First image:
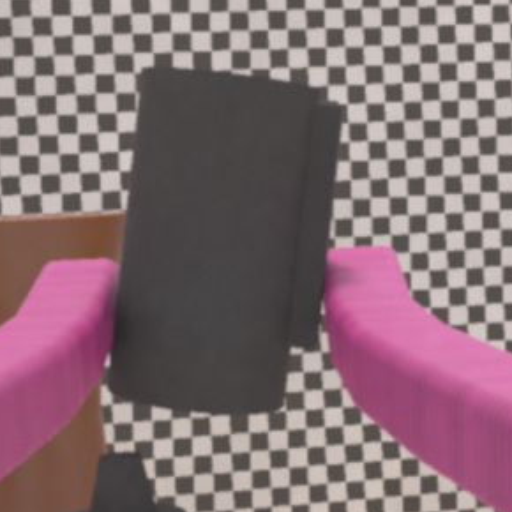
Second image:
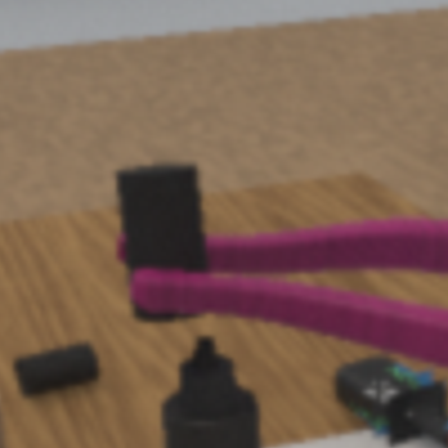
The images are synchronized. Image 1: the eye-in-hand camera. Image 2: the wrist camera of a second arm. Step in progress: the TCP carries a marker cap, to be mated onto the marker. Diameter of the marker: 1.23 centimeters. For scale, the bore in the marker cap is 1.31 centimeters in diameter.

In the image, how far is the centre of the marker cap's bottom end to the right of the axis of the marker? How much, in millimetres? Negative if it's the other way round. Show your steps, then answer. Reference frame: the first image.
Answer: Leading end at (196, 398), marker at (120, 455)
Gap along the axis ≈ 3.9 mm
Pushed straight on, it lands at (198, 441)
Its miss has a component of 78.7 px right
Scale that way ≈ 11.34 px/mm
Offset = 78.7 / 11.34 = 6.9 mm
=> 6.9
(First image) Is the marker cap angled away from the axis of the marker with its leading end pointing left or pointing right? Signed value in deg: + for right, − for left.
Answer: -9
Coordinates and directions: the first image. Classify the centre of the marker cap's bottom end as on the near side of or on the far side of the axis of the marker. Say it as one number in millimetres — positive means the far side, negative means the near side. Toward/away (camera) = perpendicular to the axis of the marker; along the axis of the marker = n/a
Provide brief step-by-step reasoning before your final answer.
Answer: The first image: leading end at (196, 398), marker at (120, 455)
The second image: leading end at (173, 313), marker at (204, 339)
Let g be the gap along the axis, d the offset away from the first image's camera, and s the offset to the right in the first image
s ≈ 6.9 mm
In the first image it looks 4.6 mm out along the axis: 0.98 g + 0.18 d - 0.01 s = 4.6
In the second image it looks -5.8 mm across the axis (right is positive): -0.97 d - 0.23 s = -5.8
Solving: g = 4.0 mm, d = 4.3 mm
=> 4.3
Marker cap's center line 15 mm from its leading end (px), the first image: (214, 234)
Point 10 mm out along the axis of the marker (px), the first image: (114, 341)
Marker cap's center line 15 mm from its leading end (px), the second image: (164, 239)
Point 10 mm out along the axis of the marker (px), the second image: (200, 292)
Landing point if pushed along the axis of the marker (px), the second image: (174, 331)
